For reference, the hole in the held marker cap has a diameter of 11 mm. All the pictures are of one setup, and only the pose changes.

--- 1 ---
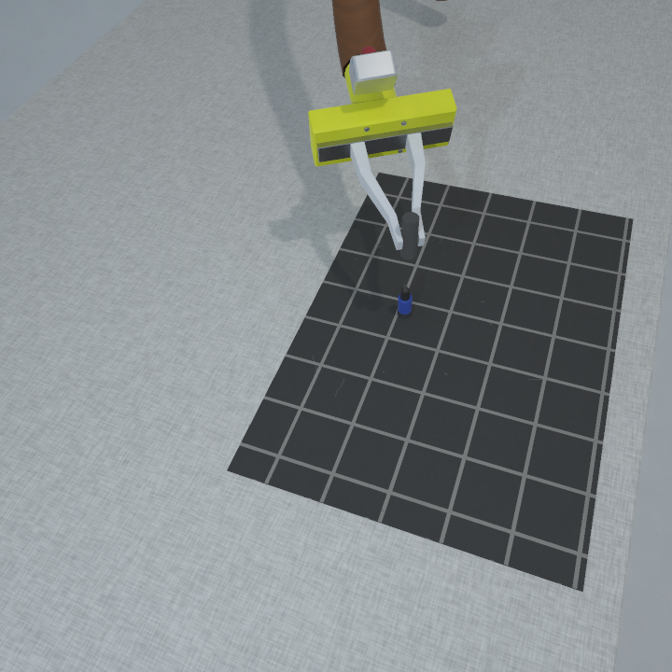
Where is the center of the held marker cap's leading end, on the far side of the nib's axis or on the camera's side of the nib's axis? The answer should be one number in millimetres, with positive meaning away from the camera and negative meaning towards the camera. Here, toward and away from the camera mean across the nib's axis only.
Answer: -8.0
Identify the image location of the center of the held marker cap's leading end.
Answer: (408, 254)
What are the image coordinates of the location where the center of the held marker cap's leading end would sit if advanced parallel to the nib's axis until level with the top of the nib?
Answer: (407, 292)
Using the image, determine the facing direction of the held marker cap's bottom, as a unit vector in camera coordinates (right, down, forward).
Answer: [0.05, 0.59, 0.81]
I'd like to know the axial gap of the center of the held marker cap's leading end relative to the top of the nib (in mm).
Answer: 51.5

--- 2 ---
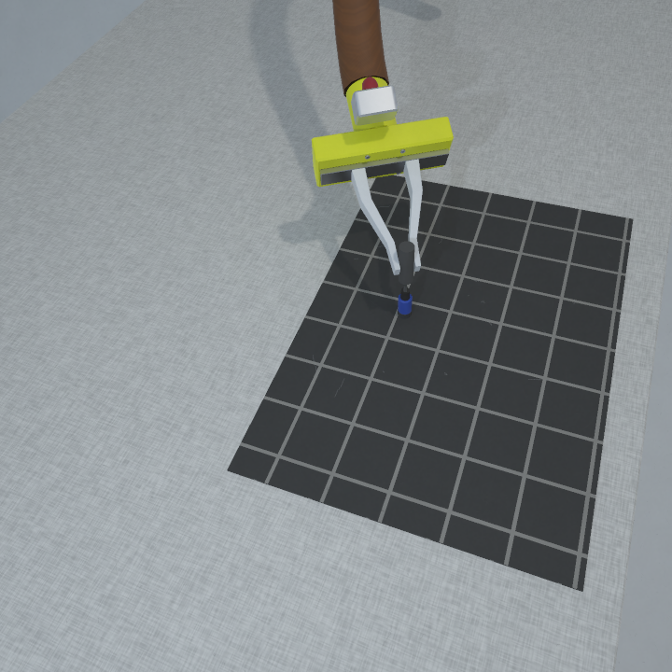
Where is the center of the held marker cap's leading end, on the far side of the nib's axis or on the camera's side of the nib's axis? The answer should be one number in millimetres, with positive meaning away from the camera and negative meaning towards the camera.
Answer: 0.2
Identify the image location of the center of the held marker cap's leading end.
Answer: (405, 279)
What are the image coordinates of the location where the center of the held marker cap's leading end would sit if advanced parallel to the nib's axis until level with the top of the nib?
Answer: (405, 285)
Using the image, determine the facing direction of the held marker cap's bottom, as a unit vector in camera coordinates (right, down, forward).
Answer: [0.07, 0.60, 0.80]
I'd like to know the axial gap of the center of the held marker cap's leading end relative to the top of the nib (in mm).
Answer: 8.9

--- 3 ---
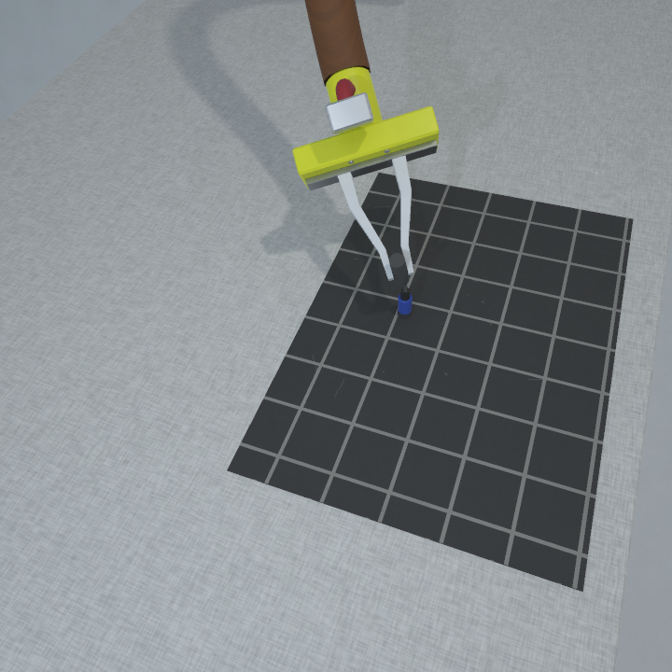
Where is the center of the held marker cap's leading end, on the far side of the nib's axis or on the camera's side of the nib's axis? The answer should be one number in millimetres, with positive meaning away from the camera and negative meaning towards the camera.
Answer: 1.3
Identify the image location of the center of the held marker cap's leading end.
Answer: (401, 279)
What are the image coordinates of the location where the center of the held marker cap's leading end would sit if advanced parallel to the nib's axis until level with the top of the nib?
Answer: (401, 284)
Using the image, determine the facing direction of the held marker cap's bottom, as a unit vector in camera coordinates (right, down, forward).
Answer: [0.20, 0.31, 0.93]
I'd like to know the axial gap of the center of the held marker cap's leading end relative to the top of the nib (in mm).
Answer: 7.5
